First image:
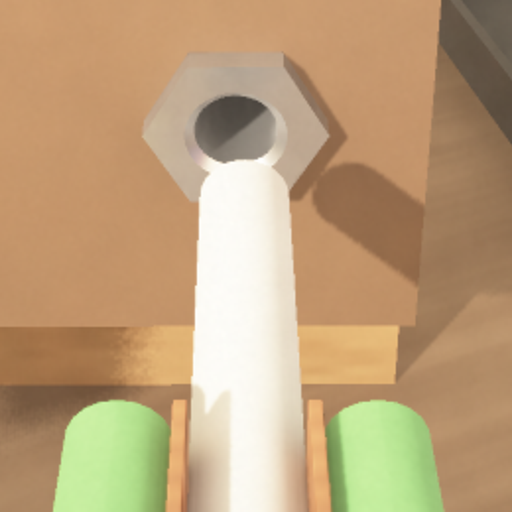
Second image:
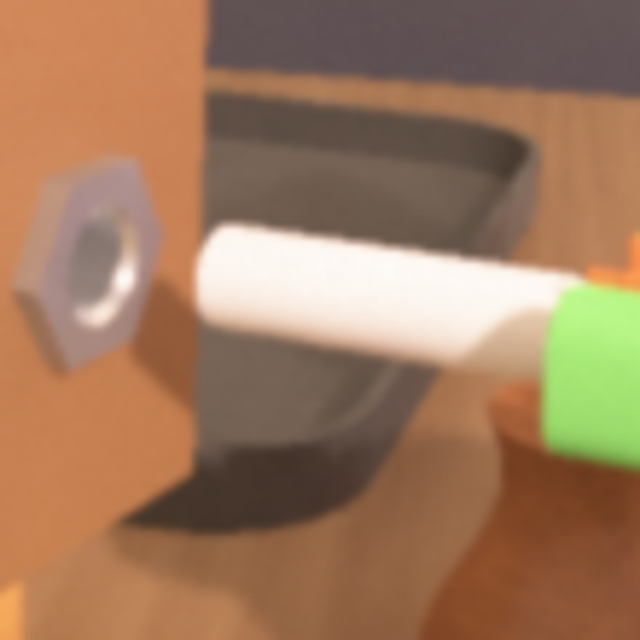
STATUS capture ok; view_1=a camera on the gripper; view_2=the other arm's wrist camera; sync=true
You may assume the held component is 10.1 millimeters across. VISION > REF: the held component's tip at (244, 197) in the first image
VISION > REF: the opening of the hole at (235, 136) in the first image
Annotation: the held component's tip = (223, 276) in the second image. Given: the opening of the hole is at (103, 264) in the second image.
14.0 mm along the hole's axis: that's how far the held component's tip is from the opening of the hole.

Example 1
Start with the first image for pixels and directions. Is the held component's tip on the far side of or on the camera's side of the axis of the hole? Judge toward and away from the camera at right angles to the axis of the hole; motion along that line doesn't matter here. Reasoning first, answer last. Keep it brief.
The first image: tip at (244, 197), hole at (235, 136)
The second image: tip at (223, 276), hole at (103, 264)
Let g be the gap along the axis, d the offset away from the first image's camera, and s the offset to the right in the first image
s ≈ 0.9 mm
In the first image it looks 7.0 mm out along the axis: 0.58 g + 0.82 d = 7.0
In the second image it looks 12.1 mm out along the axis: 0.85 g + 0.21 d + 0.49 s = 12.1
Solving: g = 14.1 mm, d = -1.4 mm
Final answer: Camera's side
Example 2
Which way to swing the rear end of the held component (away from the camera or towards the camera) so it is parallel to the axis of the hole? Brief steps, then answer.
Tip at (244, 197)
30 mm back along its center line: (246, 381)
If it were straight, that would be at (248, 396)
The difference has a component of 14.4 px towards the camera
At about 7.9 px/mm, that's 14.4 / 7.9 = 1.8 mm
Its rear end leans asin(1.8 / 30) = 3° that way, so its tip points away from the camera
Final answer: Away
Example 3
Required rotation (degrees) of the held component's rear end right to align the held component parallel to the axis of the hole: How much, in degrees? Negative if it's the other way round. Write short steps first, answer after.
Tip at (244, 197)
30 mm back along its center line: (246, 381)
If it were straight, that would be at (248, 396)
The difference has a component of 1.4 px left
At about 10.66 px/mm, that's 1.4 / 10.66 = 0.1 mm
Its rear end leans asin(0.1 / 30) = 0° that way
Final answer: 0
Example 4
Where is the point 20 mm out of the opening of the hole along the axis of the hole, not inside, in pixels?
(236, 241)
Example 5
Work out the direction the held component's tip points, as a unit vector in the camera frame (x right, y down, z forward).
[0.00, -0.39, 0.92]
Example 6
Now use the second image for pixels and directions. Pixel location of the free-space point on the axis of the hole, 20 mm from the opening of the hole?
(269, 303)
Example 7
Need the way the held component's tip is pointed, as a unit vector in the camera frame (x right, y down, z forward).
[-0.80, -0.13, 0.58]
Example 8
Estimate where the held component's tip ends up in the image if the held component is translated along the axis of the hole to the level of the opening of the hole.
(108, 249)
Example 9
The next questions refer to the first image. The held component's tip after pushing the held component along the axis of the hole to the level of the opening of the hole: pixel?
(243, 127)
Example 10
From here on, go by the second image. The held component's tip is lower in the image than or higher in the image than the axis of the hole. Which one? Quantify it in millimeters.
Higher, 1.6 mm
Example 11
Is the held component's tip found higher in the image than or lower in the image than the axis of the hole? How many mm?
Higher, 1.6 mm
